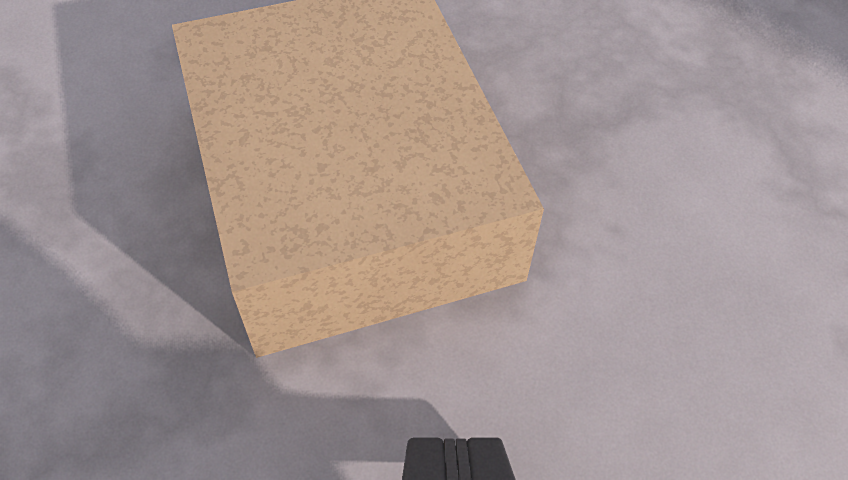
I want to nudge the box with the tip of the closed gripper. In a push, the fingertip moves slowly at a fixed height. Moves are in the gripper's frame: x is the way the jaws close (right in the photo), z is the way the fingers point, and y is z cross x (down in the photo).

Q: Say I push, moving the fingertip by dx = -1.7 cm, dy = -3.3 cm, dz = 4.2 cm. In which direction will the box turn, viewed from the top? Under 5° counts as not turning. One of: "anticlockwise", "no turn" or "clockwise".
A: no turn
